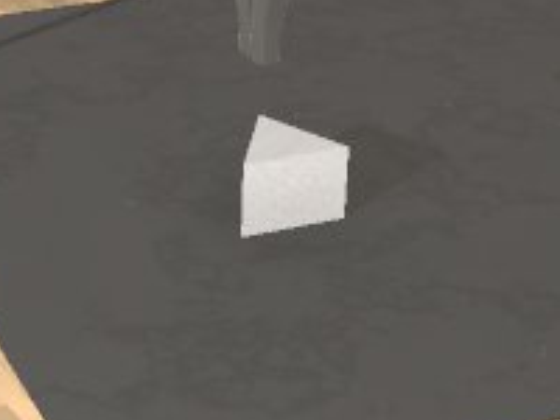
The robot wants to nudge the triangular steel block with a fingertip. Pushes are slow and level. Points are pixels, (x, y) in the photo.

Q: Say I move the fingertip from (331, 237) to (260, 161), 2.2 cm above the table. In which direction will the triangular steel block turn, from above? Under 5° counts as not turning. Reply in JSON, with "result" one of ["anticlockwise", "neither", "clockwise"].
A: {"result": "clockwise"}
